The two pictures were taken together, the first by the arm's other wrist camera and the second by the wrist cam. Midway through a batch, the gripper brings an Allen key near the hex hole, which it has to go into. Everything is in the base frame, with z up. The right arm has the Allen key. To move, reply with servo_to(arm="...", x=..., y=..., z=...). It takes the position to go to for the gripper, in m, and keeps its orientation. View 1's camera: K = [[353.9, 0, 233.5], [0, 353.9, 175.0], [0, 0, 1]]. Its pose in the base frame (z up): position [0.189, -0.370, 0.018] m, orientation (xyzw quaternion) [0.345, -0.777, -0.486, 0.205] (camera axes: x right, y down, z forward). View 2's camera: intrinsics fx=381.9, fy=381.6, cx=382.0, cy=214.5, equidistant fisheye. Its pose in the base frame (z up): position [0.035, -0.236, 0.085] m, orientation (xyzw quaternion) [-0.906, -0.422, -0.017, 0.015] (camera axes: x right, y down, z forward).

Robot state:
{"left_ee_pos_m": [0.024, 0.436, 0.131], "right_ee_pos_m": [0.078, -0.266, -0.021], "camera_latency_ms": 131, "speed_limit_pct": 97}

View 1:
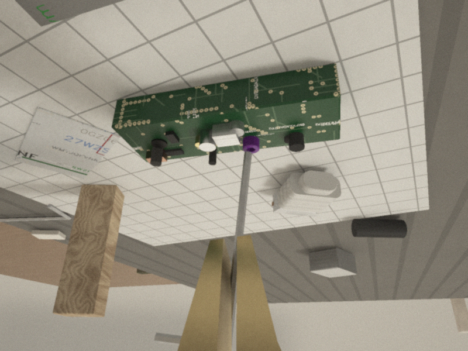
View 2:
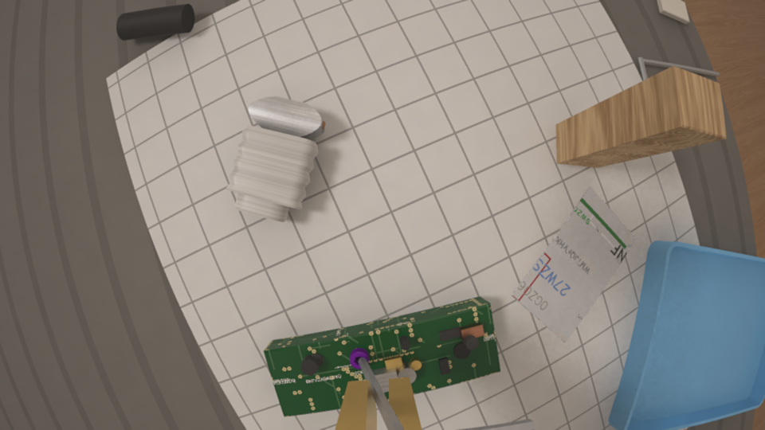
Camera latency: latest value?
131 ms
